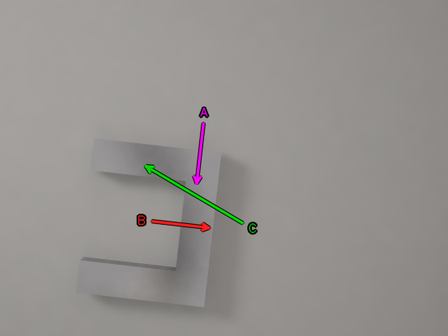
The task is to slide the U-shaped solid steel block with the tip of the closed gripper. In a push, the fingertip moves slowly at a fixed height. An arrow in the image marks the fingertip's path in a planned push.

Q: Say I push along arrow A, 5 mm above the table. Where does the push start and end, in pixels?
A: From (203, 123) to (196, 183)

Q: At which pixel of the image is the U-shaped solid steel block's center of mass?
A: (161, 222)

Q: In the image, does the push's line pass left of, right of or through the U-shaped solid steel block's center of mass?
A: Right of it

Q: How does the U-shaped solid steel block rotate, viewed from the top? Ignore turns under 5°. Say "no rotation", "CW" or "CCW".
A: CW
